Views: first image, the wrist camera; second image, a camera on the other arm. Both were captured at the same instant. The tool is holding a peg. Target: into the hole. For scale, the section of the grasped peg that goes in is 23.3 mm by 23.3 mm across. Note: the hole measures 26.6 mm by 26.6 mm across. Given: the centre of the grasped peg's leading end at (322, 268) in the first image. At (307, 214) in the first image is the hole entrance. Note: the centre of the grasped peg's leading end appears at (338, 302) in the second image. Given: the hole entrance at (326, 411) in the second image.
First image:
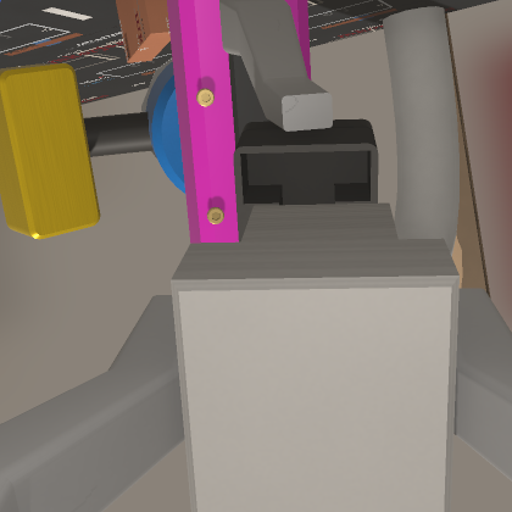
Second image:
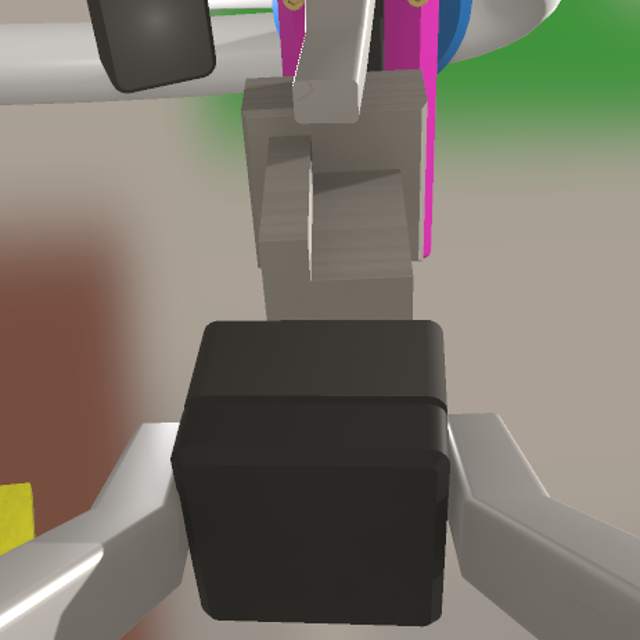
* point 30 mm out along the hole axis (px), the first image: (304, 268)
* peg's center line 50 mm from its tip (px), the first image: (317, 404)
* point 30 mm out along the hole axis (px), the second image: (338, 284)
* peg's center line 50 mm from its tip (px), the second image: (336, 155)
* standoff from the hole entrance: 30 mm
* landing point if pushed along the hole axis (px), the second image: (327, 430)
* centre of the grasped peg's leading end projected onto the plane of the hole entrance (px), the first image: (323, 213)
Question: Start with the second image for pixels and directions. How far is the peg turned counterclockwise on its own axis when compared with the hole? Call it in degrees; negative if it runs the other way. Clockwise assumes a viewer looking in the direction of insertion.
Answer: 0
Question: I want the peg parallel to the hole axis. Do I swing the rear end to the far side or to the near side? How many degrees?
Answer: 0 deg
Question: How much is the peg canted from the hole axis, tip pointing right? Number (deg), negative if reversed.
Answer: 3
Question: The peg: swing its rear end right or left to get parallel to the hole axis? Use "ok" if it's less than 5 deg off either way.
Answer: ok
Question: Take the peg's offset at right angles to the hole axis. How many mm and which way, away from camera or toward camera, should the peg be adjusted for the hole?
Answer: 3 mm toward the camera.
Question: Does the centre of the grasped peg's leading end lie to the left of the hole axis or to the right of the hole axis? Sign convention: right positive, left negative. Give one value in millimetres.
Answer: 0
